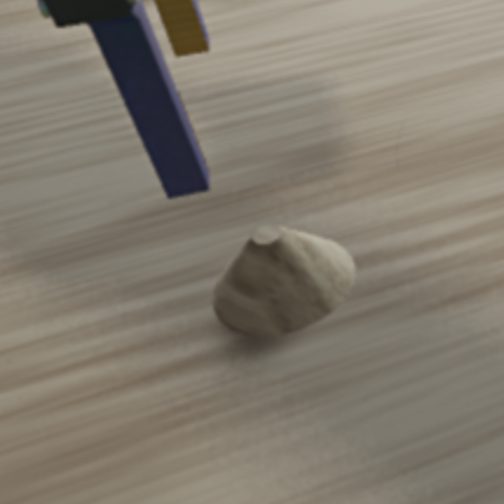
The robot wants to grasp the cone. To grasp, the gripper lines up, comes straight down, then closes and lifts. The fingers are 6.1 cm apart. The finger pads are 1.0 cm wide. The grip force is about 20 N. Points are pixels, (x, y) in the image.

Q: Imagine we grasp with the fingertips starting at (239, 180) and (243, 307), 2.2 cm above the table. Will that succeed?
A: No
